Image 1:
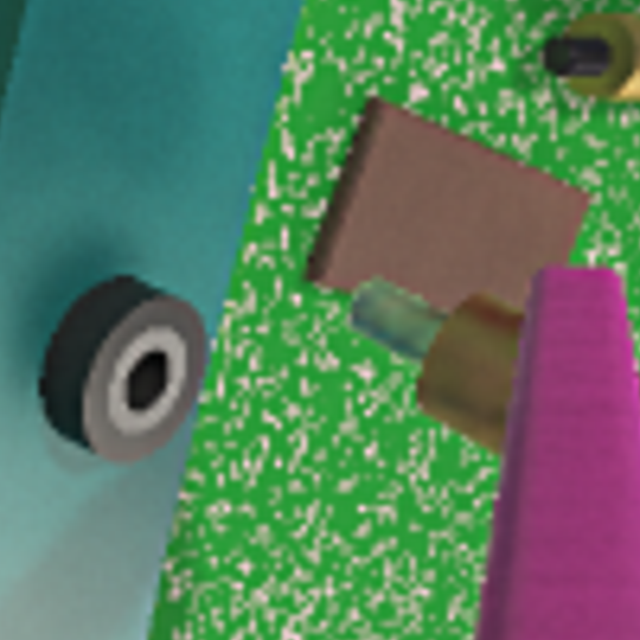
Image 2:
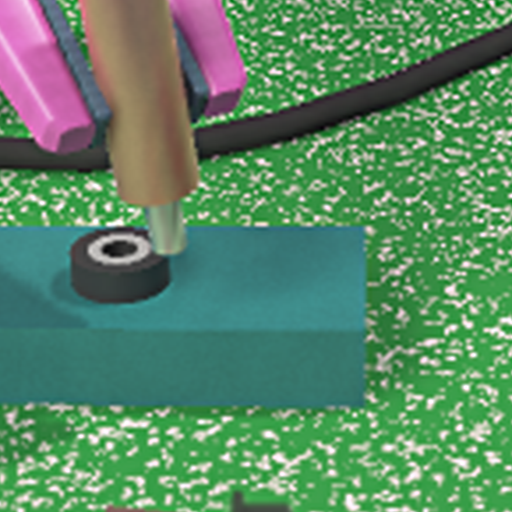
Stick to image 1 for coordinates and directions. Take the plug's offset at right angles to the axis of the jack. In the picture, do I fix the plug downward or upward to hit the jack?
Fix it downward in the picture.
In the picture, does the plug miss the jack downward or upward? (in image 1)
It misses upward in the picture.
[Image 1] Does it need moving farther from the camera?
No.
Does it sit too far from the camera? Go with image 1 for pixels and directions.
Yes.
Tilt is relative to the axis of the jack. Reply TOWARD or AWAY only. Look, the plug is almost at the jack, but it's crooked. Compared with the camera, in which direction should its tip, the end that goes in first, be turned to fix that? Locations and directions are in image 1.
AWAY
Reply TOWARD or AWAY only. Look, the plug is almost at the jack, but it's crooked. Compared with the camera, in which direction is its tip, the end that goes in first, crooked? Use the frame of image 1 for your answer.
TOWARD
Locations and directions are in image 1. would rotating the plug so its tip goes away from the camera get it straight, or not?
yes
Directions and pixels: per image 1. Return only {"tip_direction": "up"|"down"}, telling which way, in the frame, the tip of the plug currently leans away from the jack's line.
{"tip_direction": "up"}
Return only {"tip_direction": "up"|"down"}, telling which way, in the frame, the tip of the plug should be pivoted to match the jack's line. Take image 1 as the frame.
{"tip_direction": "down"}
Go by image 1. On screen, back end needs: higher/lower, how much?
Higher, 5°
